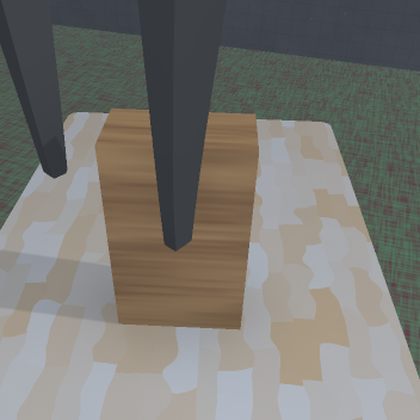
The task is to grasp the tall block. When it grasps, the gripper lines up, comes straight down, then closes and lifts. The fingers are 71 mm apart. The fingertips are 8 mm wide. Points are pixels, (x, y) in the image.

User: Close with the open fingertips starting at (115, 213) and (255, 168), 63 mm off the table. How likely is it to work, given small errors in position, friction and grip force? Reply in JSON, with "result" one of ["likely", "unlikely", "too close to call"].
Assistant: {"result": "unlikely"}
